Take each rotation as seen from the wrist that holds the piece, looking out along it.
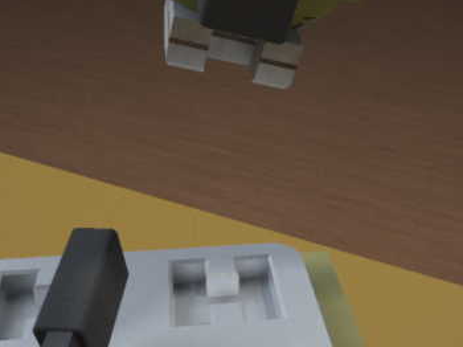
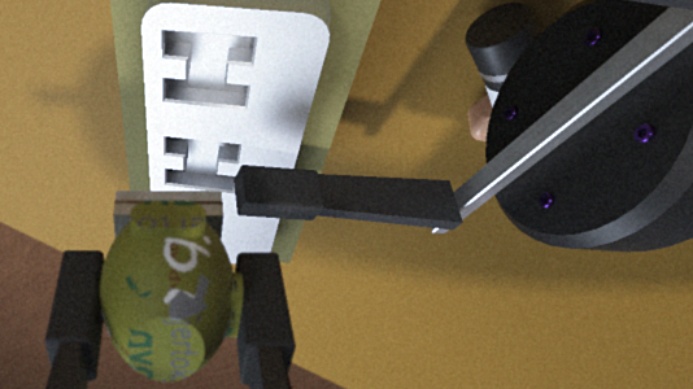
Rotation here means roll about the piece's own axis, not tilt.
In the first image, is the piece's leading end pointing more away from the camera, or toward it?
away
